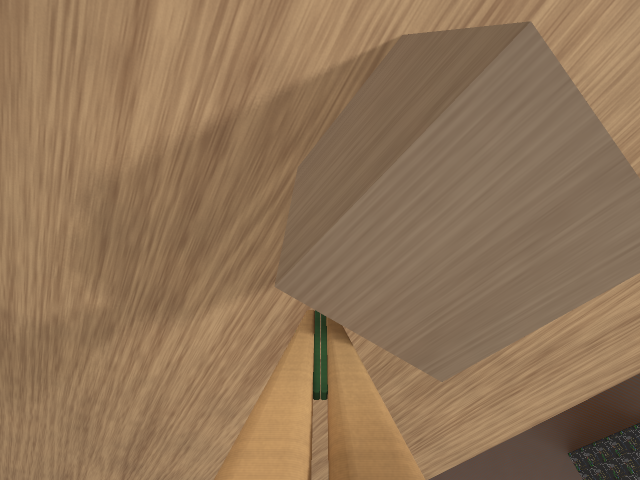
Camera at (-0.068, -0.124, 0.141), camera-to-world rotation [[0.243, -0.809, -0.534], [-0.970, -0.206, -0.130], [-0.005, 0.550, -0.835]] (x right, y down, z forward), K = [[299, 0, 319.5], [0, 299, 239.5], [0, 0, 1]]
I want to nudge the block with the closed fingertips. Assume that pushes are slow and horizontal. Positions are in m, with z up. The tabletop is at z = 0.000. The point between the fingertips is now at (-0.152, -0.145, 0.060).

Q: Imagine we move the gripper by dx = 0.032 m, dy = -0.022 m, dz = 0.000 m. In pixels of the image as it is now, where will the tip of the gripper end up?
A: (405, 261)

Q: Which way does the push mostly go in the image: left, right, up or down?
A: right

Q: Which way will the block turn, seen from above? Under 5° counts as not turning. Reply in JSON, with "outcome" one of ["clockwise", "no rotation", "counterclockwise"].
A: {"outcome": "counterclockwise"}

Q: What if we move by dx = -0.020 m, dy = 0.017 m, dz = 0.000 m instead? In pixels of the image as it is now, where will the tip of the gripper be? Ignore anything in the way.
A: (269, 339)

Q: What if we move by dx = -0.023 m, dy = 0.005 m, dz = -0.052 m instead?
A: (302, 270)

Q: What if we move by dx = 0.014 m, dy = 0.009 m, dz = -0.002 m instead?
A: (307, 279)

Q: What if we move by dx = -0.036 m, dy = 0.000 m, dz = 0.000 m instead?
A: (301, 367)

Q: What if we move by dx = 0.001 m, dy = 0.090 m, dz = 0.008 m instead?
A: (51, 281)

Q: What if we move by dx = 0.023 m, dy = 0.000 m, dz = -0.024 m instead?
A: (334, 232)

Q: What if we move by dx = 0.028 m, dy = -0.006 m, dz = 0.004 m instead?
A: (359, 270)
